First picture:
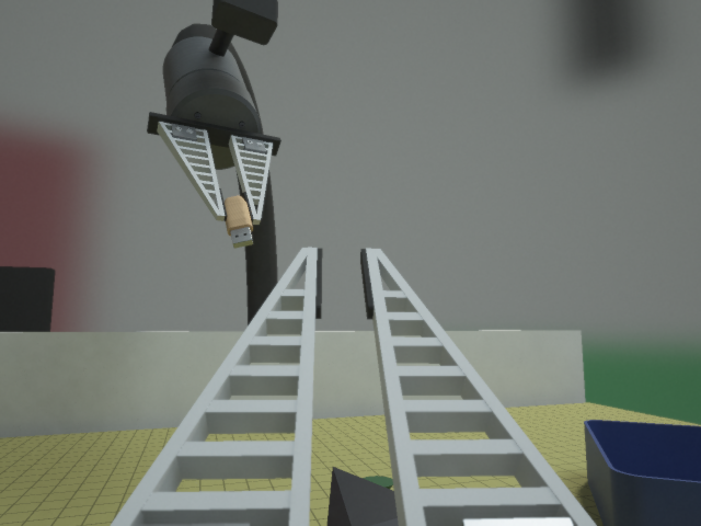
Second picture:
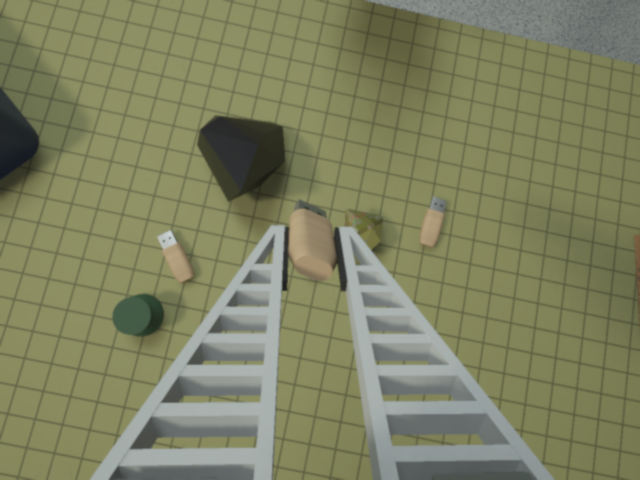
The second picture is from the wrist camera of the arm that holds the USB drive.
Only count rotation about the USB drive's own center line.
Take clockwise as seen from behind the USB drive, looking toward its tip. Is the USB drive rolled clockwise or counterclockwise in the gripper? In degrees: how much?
Clockwise, 25°
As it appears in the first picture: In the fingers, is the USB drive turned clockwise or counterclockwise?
Counterclockwise
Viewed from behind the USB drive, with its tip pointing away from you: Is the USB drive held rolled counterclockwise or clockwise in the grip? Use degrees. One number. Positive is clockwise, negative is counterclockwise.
+25
